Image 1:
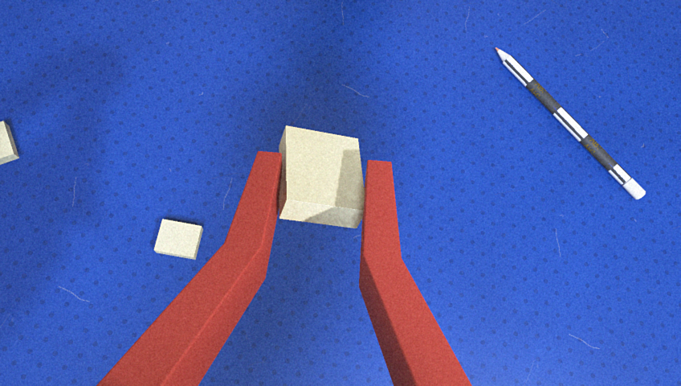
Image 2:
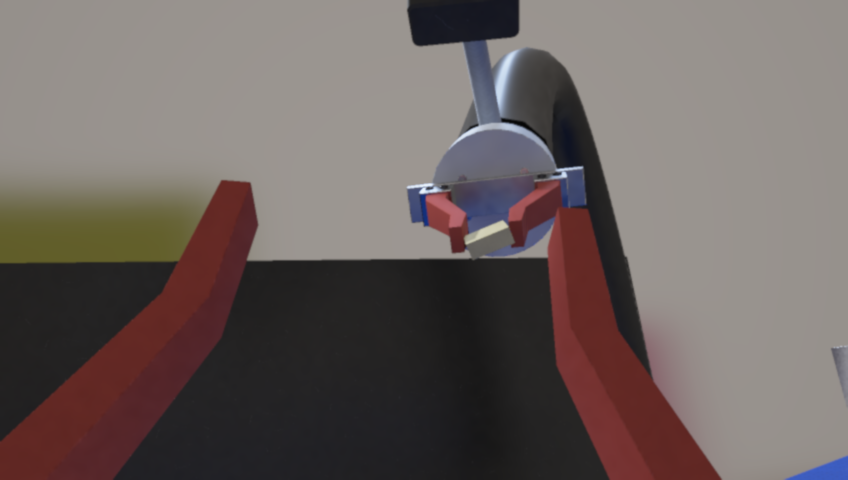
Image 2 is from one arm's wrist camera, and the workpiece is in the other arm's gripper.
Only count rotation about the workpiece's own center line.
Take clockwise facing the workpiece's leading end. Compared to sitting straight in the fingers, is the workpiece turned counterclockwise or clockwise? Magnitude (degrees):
16° counterclockwise
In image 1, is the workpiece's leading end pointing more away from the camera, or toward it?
Away
